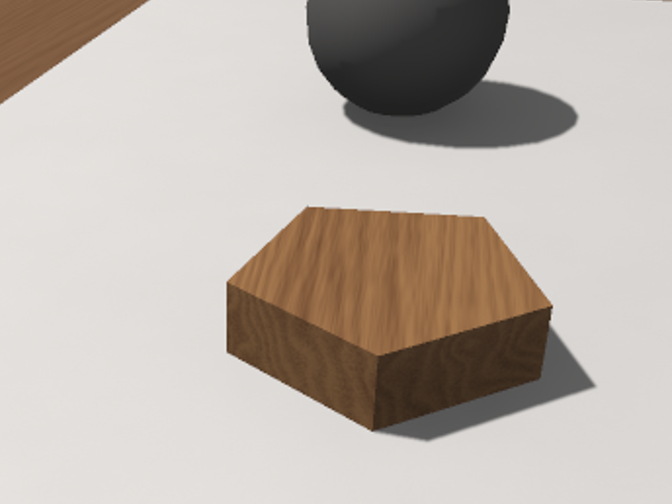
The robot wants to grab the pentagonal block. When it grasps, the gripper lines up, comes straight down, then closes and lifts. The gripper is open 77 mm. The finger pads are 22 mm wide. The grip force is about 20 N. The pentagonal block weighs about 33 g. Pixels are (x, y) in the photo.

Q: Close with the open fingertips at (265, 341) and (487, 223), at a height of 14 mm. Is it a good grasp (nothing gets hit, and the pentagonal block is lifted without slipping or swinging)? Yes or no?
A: Yes
